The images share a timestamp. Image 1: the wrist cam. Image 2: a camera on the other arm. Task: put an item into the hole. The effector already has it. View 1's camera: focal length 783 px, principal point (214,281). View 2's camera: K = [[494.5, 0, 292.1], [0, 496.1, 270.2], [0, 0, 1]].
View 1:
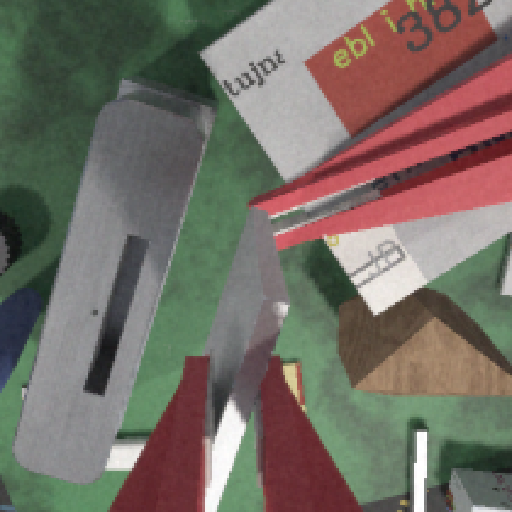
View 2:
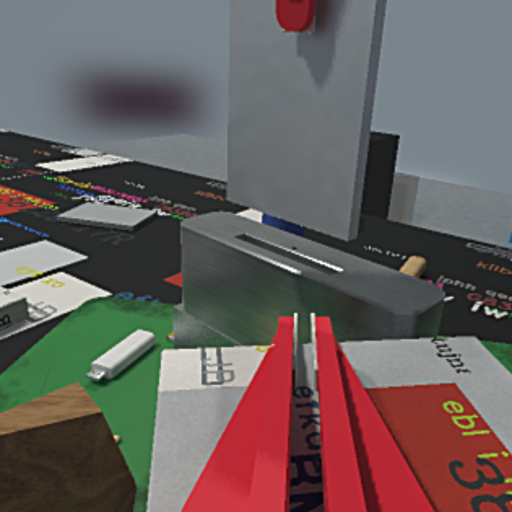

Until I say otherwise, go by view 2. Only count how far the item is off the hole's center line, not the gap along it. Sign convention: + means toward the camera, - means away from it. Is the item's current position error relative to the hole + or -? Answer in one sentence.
The error is +.
